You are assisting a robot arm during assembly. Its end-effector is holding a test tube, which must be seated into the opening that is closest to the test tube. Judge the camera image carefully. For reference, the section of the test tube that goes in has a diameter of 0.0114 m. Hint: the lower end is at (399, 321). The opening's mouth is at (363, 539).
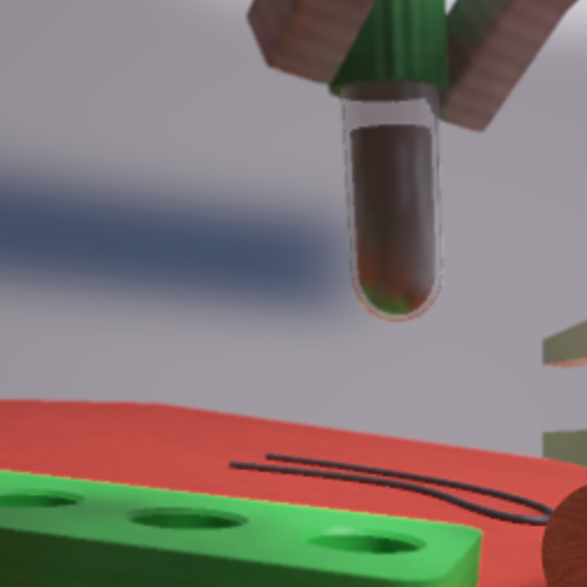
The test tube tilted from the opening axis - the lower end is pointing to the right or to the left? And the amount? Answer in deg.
right, 7.2°
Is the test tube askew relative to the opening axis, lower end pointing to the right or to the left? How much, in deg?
right, 7.2°
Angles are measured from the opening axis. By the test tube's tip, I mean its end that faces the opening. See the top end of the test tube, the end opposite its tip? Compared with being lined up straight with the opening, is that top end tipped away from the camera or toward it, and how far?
Toward the camera, 5.8 degrees.
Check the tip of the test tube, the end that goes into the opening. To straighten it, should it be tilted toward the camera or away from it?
Toward the camera
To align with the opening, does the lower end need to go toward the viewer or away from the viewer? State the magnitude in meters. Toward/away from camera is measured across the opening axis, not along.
away, 0.001 m
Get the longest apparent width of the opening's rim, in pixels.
115 px
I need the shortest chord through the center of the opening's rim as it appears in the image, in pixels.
22 px
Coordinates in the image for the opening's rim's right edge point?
(420, 544)
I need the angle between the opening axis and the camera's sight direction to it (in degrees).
78.9°
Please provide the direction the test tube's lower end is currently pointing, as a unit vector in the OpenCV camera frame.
[0.04, 0.98, 0.21]
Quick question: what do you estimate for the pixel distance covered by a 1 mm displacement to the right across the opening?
7.8
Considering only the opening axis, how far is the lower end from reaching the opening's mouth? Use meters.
0.028 m
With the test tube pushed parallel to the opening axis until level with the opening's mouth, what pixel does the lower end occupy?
(381, 541)
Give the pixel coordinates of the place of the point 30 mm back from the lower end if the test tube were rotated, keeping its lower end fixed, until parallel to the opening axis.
(418, 72)
